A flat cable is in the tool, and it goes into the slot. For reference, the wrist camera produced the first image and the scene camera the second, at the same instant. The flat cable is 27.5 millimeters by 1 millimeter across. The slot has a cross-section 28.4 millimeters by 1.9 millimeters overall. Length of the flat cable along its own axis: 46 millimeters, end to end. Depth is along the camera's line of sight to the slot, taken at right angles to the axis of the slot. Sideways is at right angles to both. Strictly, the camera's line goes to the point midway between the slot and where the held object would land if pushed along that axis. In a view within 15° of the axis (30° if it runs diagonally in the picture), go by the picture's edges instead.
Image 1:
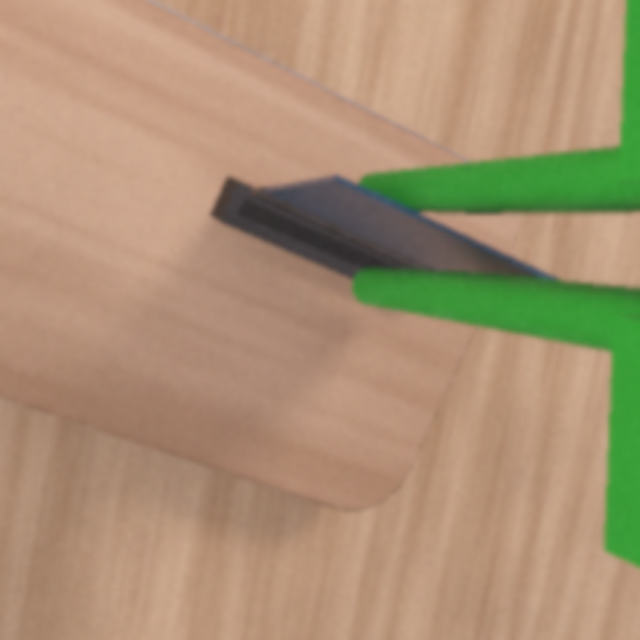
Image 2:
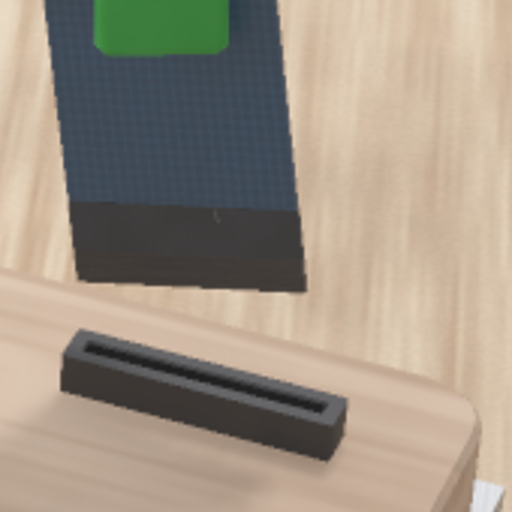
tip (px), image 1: x=349, y=236
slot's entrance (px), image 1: x=332, y=247
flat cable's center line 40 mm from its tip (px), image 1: x=450, y=240
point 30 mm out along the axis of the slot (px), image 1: x=432, y=302
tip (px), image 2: x=191, y=286
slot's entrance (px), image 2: x=204, y=376
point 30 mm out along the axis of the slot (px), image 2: x=225, y=152
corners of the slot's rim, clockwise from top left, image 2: x=89, y=341, x=326, y=403, x=321, y=412, x=84, y=350
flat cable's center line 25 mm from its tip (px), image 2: x=168, y=79
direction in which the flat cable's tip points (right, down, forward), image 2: [0.12, 0.92, 0.38]
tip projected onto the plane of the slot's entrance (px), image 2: x=184, y=358
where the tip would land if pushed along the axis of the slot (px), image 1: x=320, y=221

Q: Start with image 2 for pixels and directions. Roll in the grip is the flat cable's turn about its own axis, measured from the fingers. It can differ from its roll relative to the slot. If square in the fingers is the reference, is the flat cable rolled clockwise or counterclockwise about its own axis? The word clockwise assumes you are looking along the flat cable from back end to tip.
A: clockwise

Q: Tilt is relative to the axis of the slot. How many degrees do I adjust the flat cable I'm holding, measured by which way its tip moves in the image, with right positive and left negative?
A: -11°

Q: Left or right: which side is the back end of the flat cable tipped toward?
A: Left

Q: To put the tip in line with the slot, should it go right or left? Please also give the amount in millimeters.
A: right, 2.4 mm

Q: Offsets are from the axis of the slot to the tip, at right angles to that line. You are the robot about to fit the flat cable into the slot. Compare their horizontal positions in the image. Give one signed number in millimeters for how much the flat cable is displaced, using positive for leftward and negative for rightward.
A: +2.4 mm

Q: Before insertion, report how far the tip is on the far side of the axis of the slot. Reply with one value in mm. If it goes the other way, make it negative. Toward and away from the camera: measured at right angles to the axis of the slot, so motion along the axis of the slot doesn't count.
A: 3.3

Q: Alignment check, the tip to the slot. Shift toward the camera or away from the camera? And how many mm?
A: toward, 3.3 mm

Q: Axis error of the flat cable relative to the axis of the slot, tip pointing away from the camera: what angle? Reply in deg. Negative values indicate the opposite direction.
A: -10

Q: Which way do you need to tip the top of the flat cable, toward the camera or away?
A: toward
